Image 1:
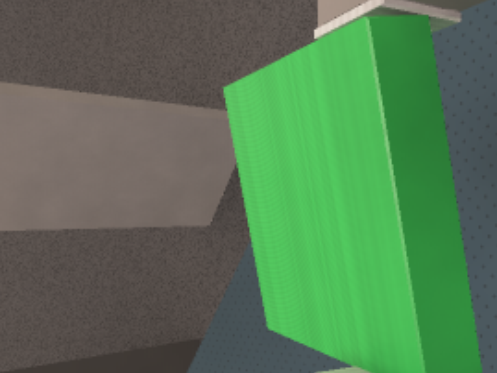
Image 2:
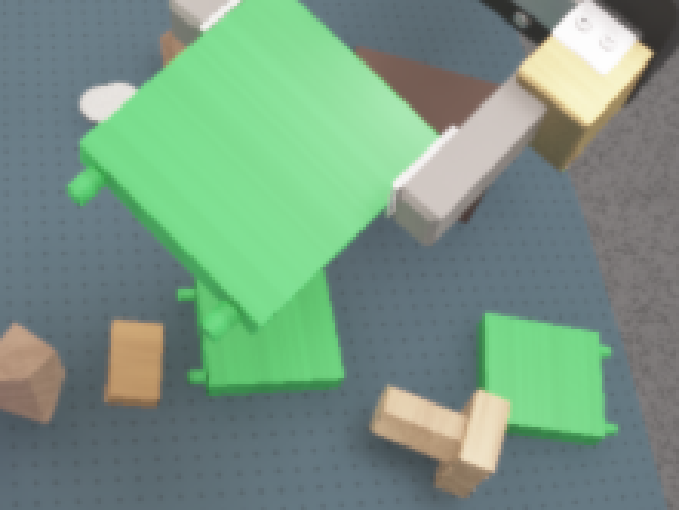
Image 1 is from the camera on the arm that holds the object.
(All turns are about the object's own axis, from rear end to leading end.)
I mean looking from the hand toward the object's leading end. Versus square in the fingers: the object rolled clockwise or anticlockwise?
anticlockwise
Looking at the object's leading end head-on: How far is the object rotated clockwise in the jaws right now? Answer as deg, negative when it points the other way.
+11.0
